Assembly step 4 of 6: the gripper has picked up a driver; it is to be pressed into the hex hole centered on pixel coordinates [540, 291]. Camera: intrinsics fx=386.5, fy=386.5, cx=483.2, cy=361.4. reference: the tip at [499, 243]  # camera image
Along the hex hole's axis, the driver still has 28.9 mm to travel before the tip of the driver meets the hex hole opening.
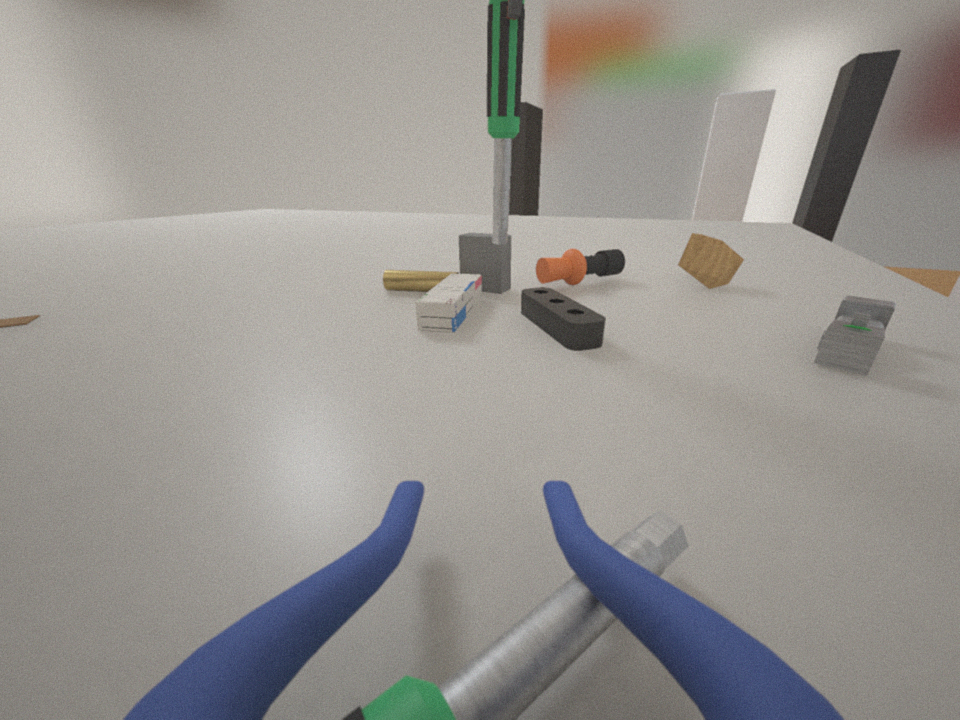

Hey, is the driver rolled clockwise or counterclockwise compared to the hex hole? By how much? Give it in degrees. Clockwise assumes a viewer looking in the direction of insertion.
Hard to tell from this view: somewhere between 13° clockwise and 18° counterclockwise. A closer look or another angle would help.
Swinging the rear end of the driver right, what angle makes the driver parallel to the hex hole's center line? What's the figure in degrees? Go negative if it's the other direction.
-2
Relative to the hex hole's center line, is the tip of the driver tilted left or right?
left
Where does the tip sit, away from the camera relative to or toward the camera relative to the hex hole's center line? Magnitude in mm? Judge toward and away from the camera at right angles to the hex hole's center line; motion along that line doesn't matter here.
Hard to tell from this view: somewhere between 4.0 mm away and 14.0 mm away. A closer look or another angle would help.
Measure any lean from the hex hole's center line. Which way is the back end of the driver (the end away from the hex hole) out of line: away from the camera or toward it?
Toward it
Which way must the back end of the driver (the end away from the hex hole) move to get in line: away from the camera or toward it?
Away from the camera
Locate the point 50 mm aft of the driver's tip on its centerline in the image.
[502, 153]
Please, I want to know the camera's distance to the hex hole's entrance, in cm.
25.5 cm
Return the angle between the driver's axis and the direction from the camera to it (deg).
78°
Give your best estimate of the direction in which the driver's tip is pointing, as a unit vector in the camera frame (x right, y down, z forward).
[-0.01, 0.87, 0.49]
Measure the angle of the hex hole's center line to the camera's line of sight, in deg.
75°
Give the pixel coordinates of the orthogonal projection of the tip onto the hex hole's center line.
[543, 245]
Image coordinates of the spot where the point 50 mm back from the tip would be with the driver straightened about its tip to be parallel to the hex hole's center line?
[500, 153]
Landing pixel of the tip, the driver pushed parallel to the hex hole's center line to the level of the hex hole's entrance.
[499, 288]
